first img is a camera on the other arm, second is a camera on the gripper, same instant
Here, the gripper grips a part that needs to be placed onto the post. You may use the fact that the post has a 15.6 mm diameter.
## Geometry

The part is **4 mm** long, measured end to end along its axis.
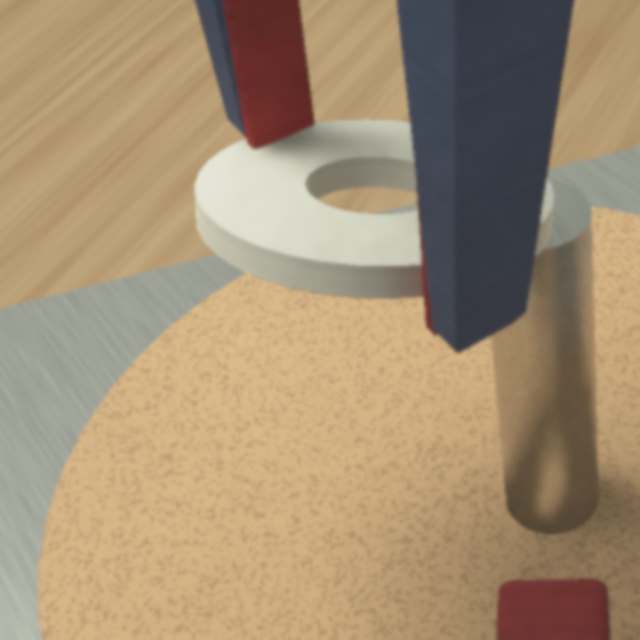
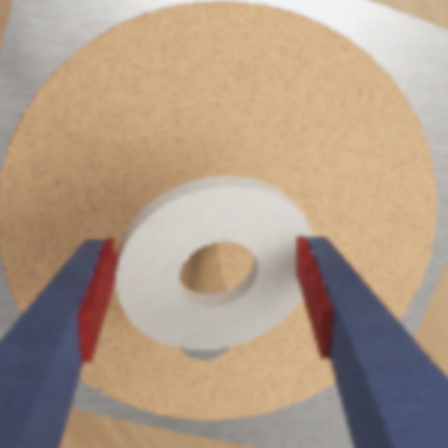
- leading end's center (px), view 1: (376, 215)
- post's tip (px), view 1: (535, 213)
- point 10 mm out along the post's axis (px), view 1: (532, 155)
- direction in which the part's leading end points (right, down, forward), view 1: [-0.07, 0.91, 0.41]
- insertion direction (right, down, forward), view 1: [0.06, 0.79, 0.61]
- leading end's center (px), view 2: (214, 263)
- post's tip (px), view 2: (205, 333)
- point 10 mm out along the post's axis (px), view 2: (208, 353)
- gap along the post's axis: 11 mm
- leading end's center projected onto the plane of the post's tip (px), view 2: (210, 245)
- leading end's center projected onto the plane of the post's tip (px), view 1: (386, 282)
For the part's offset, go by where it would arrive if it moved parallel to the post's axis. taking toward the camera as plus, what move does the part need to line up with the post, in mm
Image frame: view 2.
-23 mm
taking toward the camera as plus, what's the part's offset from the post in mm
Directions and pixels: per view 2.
+23 mm
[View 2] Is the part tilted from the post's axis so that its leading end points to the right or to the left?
left
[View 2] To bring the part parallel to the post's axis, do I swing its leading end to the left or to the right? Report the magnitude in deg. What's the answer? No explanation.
right, 5°
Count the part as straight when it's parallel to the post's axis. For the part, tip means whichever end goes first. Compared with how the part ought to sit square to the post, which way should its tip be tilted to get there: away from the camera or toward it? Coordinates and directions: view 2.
Away from the camera
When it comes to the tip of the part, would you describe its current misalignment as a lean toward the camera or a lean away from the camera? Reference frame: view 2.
Toward
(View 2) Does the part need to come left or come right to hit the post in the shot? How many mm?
Left, 5 mm
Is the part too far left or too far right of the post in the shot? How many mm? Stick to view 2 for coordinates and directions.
Right, 5 mm
